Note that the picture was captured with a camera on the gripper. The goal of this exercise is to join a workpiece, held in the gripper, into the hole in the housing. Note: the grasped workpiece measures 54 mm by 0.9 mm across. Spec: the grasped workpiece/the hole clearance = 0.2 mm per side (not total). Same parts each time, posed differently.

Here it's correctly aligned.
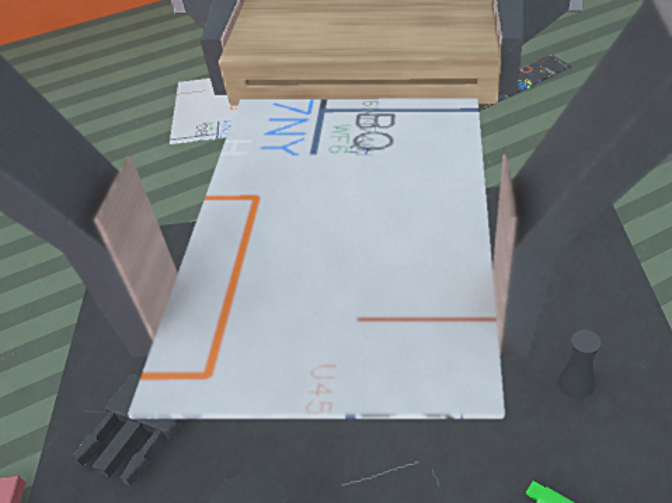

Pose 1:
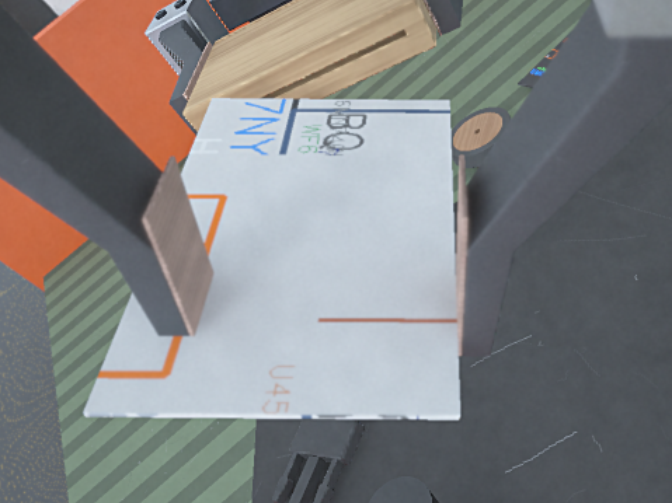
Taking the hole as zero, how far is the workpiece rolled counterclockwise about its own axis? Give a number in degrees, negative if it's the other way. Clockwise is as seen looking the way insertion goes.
-26
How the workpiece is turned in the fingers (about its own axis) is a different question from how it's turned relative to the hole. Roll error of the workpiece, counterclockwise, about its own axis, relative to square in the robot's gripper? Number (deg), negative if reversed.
-1
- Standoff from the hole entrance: 10.1 mm

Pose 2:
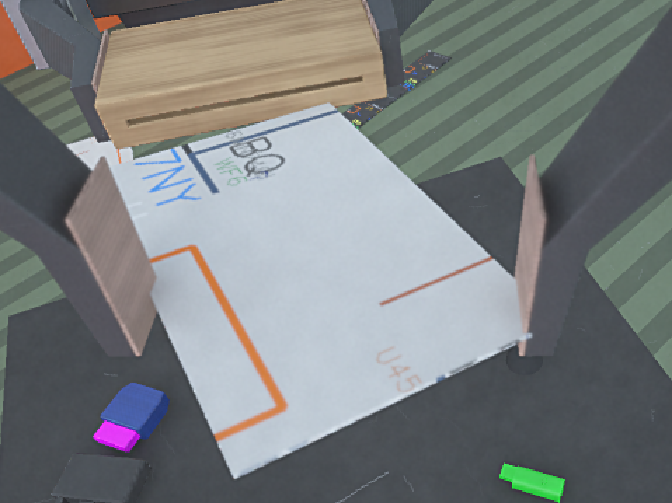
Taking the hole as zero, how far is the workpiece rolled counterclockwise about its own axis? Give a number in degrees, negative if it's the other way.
-4
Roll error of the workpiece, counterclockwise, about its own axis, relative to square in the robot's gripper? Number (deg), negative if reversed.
+1
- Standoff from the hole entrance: 9.3 mm

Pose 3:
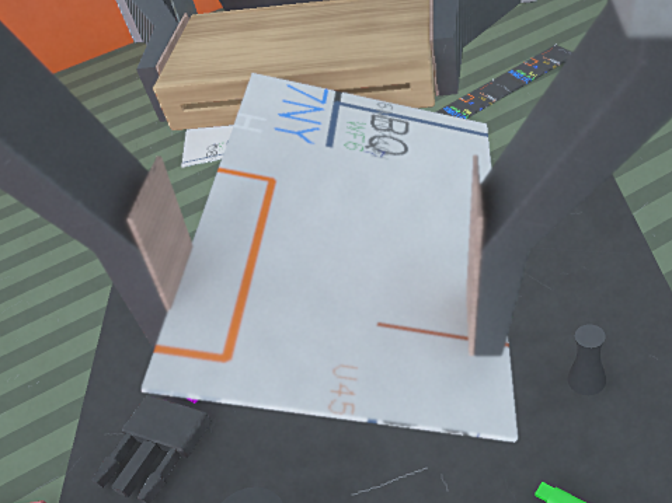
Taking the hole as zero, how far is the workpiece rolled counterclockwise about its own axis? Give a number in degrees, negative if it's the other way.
-19
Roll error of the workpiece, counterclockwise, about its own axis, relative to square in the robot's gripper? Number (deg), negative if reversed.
-14
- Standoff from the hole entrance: 4.5 mm
